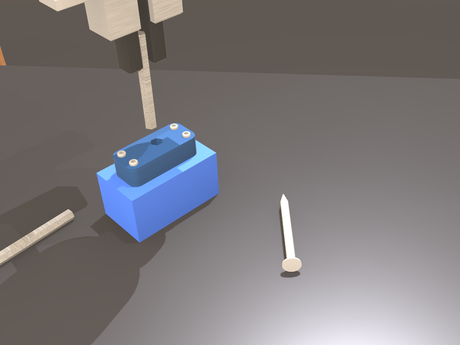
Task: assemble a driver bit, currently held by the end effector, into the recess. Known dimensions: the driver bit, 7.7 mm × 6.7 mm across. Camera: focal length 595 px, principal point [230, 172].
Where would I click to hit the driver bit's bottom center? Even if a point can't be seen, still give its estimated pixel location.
[151, 126]

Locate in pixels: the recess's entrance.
[156, 141]

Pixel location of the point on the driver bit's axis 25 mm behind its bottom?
[146, 91]

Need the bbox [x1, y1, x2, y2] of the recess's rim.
[150, 137, 162, 144]

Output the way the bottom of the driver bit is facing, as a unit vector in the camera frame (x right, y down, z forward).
[0.03, 0.80, 0.59]

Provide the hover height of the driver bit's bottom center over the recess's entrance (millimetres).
11.2 mm

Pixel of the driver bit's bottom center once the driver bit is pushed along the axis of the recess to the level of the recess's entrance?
[153, 141]

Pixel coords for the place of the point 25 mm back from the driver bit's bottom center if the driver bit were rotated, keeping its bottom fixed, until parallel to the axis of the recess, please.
[146, 92]

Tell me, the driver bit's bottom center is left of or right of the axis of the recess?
Left

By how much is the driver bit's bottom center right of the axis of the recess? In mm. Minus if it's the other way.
-2.2

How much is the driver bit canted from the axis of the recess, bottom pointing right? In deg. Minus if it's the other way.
-1

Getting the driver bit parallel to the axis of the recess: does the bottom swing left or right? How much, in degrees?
Right, 1°

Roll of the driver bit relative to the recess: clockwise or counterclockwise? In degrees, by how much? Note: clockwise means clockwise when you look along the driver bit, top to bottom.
Can't tell exactly from this view: probably between 9° clockwise and 26° counterclockwise. A closer look or another angle would help.
